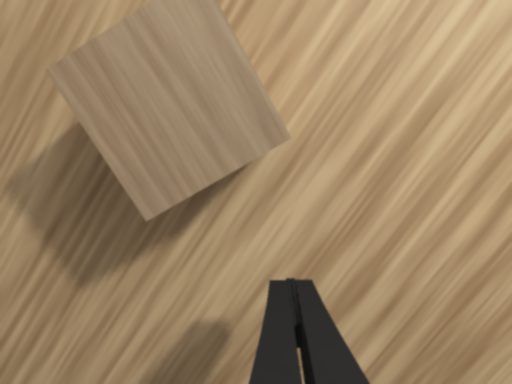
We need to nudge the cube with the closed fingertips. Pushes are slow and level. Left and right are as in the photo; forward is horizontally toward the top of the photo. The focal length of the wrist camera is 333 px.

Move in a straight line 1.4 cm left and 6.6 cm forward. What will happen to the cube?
It slides, and turns counterclockwise by about 20° (seen from above).
